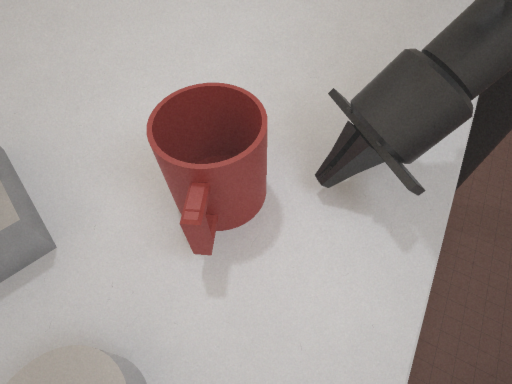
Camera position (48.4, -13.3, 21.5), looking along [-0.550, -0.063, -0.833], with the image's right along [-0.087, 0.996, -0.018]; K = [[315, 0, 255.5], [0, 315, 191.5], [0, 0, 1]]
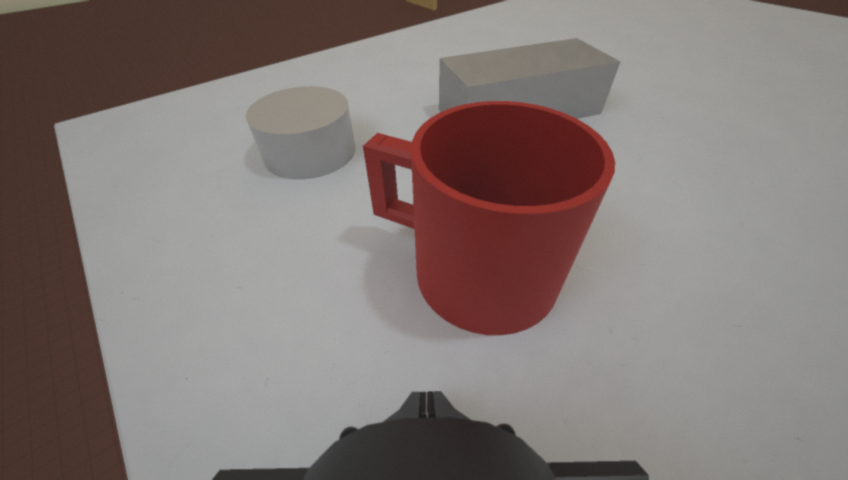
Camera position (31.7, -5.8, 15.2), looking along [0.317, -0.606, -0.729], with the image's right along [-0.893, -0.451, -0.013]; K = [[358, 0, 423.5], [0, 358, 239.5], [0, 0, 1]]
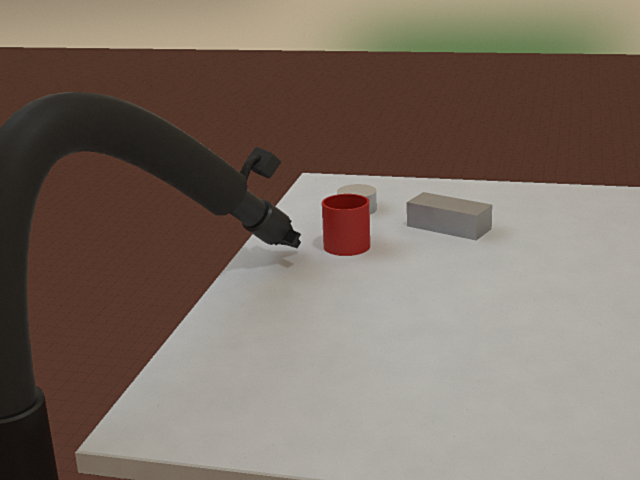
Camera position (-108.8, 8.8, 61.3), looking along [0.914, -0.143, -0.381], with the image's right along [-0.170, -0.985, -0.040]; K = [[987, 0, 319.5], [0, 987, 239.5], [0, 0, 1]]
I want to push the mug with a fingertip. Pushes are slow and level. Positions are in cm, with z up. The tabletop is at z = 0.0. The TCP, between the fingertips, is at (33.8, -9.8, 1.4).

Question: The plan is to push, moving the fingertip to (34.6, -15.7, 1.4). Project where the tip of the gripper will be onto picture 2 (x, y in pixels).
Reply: (467, 282)

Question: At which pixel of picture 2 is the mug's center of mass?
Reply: (482, 225)

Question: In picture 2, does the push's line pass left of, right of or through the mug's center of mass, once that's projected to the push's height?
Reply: Through it

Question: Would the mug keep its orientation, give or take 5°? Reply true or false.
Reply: true

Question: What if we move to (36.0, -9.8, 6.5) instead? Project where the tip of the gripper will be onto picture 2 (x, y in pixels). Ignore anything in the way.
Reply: (357, 308)

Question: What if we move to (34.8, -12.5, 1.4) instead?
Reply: (433, 336)

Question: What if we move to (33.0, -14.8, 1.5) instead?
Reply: (494, 308)
